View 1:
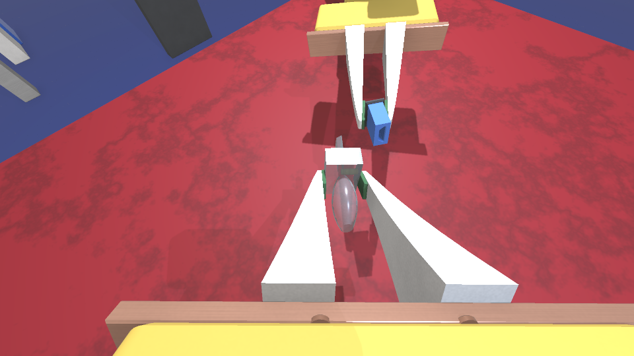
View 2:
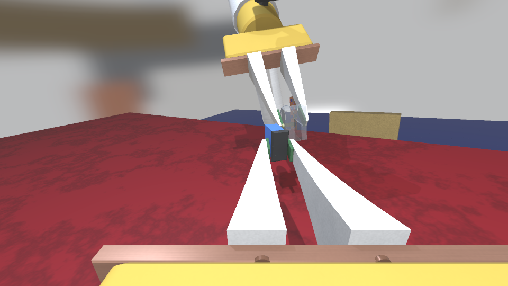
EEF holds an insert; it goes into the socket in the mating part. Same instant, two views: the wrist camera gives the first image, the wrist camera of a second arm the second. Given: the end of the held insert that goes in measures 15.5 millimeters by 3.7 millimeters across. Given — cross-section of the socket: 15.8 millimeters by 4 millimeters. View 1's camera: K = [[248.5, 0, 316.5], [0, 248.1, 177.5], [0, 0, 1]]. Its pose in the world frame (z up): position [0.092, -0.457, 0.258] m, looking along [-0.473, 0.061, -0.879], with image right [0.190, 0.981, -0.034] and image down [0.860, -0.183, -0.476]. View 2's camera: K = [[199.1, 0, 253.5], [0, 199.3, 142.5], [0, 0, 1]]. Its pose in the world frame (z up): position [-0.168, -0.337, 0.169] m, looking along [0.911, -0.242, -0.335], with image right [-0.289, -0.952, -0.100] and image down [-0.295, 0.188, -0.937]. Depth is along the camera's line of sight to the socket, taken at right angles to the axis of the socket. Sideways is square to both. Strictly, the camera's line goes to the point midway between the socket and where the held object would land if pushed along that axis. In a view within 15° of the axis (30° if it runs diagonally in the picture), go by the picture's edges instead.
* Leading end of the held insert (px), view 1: [338, 142]
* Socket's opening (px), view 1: [381, 134]
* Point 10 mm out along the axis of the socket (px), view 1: [385, 145]
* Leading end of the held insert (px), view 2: [303, 132]
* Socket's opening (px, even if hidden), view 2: [270, 136]
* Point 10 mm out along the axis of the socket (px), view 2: [266, 132]
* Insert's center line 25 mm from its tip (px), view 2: [294, 123]
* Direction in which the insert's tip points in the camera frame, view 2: [0.14, 0.39, -0.91]
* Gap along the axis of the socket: 0.3 mm
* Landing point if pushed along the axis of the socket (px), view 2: [303, 132]
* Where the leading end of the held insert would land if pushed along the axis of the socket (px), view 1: [338, 142]

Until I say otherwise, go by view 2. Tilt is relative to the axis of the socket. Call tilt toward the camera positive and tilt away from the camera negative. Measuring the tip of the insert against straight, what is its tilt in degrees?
+4°

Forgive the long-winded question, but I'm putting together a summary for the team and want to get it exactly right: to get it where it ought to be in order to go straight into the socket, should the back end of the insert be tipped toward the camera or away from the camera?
Toward

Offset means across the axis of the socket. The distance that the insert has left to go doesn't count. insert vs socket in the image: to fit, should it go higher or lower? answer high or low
low

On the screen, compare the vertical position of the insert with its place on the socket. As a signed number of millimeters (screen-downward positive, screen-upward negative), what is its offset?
-21.6 mm

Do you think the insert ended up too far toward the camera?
No

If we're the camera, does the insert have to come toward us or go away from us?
toward us

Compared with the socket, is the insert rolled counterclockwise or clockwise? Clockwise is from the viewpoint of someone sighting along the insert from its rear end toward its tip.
Clockwise

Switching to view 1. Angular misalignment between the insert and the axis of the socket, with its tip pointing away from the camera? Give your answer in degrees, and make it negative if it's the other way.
2

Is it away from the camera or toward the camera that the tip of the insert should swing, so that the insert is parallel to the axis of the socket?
Toward
